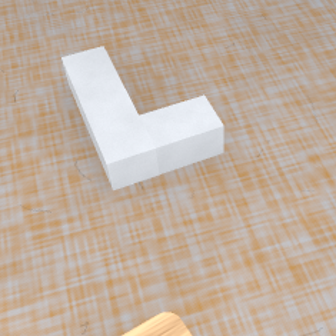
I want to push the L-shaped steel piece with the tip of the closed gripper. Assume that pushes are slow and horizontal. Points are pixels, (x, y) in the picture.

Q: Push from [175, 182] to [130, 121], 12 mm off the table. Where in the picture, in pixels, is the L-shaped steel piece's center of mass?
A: [129, 119]

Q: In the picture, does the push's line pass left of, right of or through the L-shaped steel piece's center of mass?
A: Through it

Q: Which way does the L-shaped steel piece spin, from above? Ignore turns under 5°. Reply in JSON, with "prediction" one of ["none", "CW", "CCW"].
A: {"prediction": "none"}
